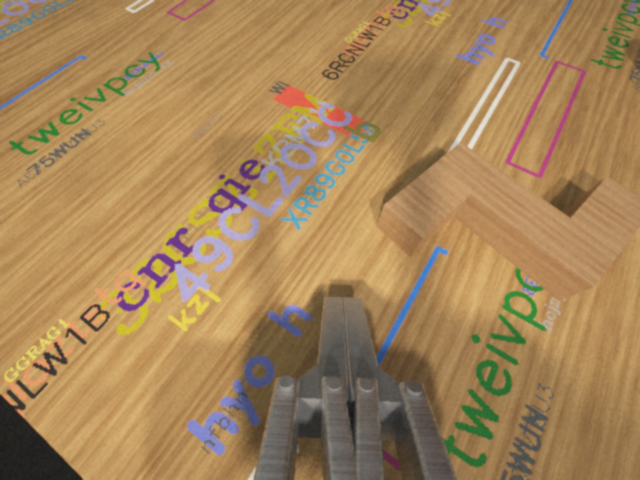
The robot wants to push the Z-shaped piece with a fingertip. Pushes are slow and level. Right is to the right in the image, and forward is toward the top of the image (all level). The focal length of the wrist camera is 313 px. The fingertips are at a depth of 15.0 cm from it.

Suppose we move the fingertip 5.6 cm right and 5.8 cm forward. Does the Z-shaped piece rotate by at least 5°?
Yes.

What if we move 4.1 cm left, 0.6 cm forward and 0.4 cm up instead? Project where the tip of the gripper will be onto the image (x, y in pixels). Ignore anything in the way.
(255, 300)

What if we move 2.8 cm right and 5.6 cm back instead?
(415, 454)
